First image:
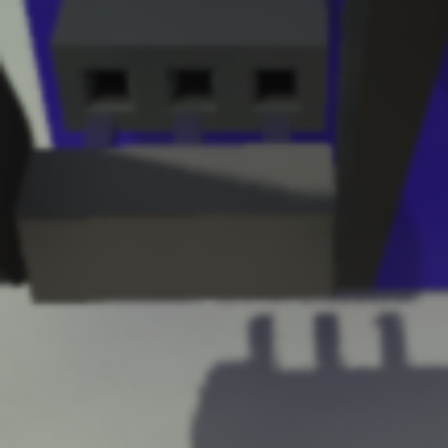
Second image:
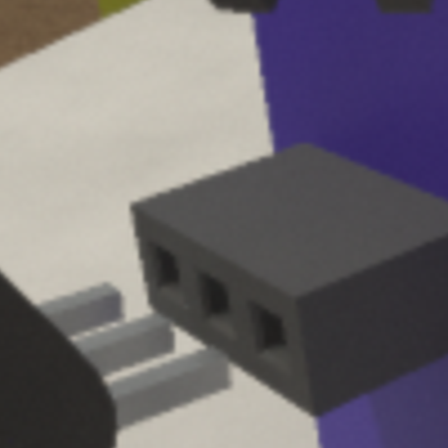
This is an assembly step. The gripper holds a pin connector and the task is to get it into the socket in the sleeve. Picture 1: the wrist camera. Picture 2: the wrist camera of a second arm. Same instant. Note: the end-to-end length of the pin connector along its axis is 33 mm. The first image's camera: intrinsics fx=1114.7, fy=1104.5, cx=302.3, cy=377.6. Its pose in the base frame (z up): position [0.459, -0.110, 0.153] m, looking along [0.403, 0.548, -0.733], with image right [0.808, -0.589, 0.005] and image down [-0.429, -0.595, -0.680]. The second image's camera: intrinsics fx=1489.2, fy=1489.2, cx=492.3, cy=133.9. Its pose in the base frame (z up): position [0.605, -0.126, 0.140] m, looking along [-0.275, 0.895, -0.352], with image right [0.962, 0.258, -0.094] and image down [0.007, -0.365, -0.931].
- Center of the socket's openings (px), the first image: x=192, y=89
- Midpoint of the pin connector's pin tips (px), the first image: x=190, y=121
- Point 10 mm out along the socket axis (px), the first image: x=187, y=130
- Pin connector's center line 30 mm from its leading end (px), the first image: x=181, y=247
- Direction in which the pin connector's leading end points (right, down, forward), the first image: [-0.04, -0.68, 0.73]
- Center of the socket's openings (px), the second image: x=215, y=303
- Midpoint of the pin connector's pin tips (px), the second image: x=166, y=331
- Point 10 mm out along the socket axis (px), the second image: x=136, y=335
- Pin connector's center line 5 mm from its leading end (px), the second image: x=125, y=345
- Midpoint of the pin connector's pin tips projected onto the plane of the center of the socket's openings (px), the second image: x=216, y=311
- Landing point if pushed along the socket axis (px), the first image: x=193, y=95

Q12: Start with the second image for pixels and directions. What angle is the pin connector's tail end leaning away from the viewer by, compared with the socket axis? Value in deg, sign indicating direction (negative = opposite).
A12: -3.7

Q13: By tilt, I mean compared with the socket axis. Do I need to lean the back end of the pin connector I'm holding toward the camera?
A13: No.

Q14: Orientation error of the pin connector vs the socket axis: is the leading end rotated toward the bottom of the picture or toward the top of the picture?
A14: Down

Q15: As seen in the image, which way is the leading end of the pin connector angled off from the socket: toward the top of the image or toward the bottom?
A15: bottom

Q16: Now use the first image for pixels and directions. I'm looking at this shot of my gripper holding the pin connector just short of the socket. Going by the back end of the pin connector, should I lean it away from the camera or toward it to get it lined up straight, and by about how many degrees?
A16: Away from the camera, 4.6°
